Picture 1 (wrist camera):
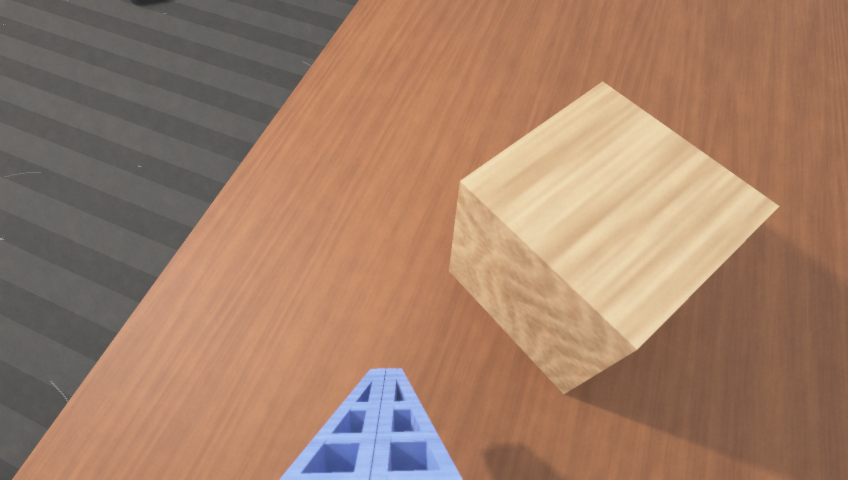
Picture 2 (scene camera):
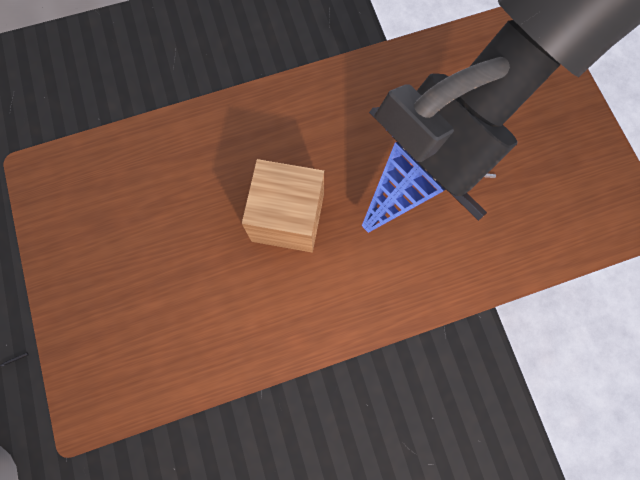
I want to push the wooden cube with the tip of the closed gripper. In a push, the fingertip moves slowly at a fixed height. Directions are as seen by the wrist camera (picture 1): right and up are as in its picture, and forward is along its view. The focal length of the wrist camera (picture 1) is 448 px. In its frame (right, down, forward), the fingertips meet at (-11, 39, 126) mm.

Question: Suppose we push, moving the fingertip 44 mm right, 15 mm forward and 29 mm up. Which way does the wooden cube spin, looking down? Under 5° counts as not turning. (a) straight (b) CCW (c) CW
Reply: a

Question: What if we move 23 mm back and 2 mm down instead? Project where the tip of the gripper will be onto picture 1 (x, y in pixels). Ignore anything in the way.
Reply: (377, 417)

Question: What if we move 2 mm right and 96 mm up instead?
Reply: (392, 38)

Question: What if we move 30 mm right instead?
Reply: (493, 377)

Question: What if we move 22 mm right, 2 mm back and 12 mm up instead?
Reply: (464, 336)
